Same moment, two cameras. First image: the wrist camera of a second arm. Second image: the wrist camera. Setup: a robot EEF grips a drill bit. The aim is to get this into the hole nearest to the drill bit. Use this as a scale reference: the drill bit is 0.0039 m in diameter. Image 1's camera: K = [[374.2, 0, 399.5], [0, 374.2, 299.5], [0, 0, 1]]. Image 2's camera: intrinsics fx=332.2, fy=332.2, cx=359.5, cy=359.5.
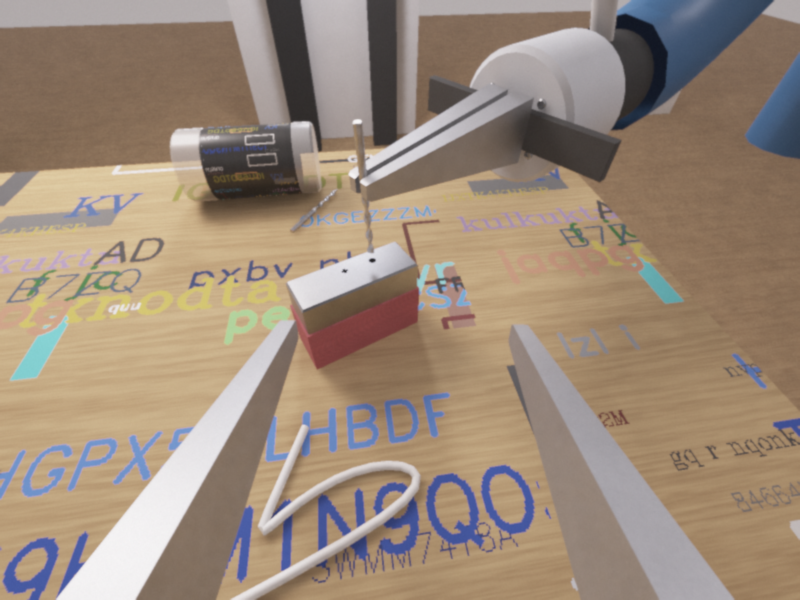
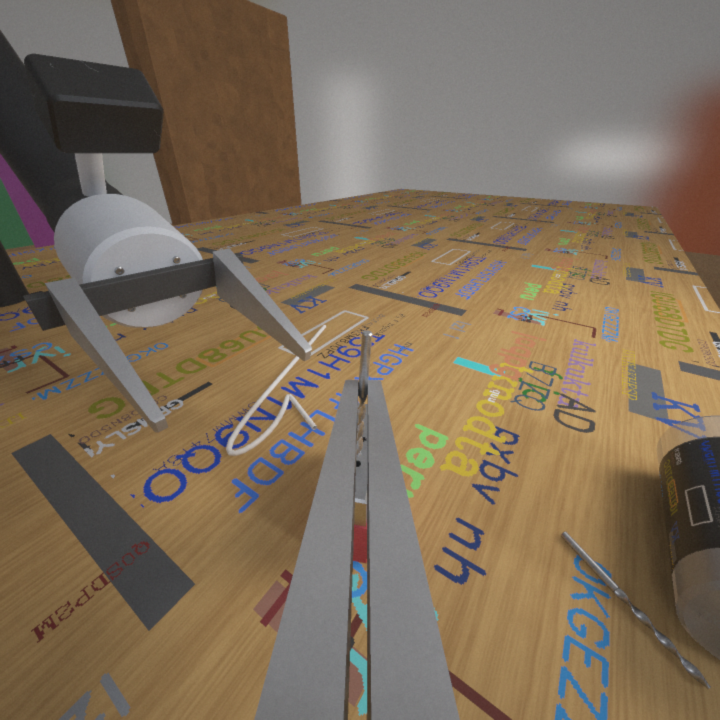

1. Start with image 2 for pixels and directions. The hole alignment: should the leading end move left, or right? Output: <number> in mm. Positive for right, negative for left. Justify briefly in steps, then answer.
Leading end at x=357, y=455, hole at x=356, y=463
Gap along the axis ≈ 5.4 mm
Pushed straight in, it lands at x=357, y=463
Its miss has a component of 1.0 px right
Scale that way ≈ 2.06 px/mm
Offset = 1.0 / 2.06 = 0.5 mm
Answer: -0.5

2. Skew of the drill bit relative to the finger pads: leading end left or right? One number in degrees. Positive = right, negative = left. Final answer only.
-3

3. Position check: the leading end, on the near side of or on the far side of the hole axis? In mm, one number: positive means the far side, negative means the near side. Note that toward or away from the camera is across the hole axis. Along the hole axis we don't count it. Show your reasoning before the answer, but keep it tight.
Image 2: leading end at x=357, y=455, hole at x=356, y=463
Image 1: leading end at x=370, y=252, hole at x=372, y=260
Let g be the gap along the axis, d the offset away from image 2's camera, and s the offset to the right in image 2
s ≈ 0.5 mm
In image 2 it looks 3.7 mm out along the axis: 0.65 g + 0.76 d = 3.7
In image 1 it looks 4.2 mm out along the axis: 0.75 g - 0.4 d + 0.52 s = 4.2
Solving: g = 5.4 mm, d = 0.3 mm
Answer: 0.3

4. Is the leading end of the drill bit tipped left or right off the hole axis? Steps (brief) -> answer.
Leading end at x=357, y=455
50 mm back along its center line: x=364, y=368
If it were straight, that would be at x=358, y=368
The difference has a component of 5.9 px right
At about 2.52 px/mm, that's 5.9 / 2.52 = 2.3 mm
Its tail end leans asin(2.3 / 50) = 3° that way, so its leading end points left
Answer: left
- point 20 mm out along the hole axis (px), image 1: x=370, y=230
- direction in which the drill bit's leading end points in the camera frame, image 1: [0.03, 0.71, 0.71]
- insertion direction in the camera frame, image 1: [0.00, 0.68, 0.73]
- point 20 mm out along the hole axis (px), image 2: x=357, y=433
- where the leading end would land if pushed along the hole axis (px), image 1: x=371, y=260
